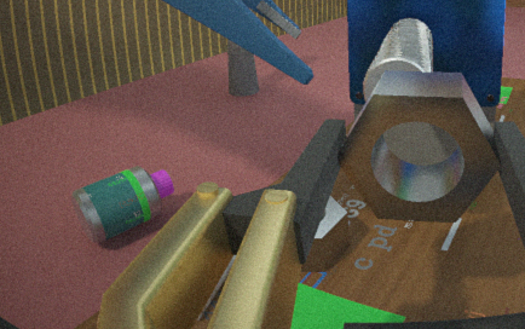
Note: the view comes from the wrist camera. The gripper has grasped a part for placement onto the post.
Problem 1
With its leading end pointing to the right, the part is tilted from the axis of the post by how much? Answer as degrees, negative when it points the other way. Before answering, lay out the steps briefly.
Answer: Leading end at (422,130)
20 mm back along its center line: (417,163)
If it were straight, that would be at (420,161)
The difference has a component of 2.8 px to the left
At about 3.8 px/mm, that's 2.8 / 3.8 = 0.7 mm
Its rear end leans asin(0.7 / 20) = 2° that way, so its leading end points to the right
So: 2

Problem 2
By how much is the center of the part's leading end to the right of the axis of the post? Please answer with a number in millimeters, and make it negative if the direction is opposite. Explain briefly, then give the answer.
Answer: Leading end at (422,130), post at (397,91)
Gap along the axis ≈ 14.4 mm
Pushed straight on, it lands at (423,113)
Its miss has a component of 29.1 px to the right
Scale that way ≈ 2.99 px/mm
Offset = 29.1 / 2.99 = 9.7 mm
So: 9.7

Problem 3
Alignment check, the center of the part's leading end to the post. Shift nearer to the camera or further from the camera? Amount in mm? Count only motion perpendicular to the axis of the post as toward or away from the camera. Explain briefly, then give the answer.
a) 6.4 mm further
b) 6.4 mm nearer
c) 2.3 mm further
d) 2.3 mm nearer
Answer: Leading end at (422,130), post at (397,91)
Gap along the axis ≈ 14.4 mm
Pushed straight on, it lands at (423,113)
Its miss has a component of 17.9 px further from the camera
Scale that way ≈ 2.78 px/mm
Offset = 17.9 / 2.78 = 6.4 mm
So: b
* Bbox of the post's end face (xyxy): [365, 60, 429, 121]
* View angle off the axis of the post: 20°
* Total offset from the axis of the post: 11.7 mm
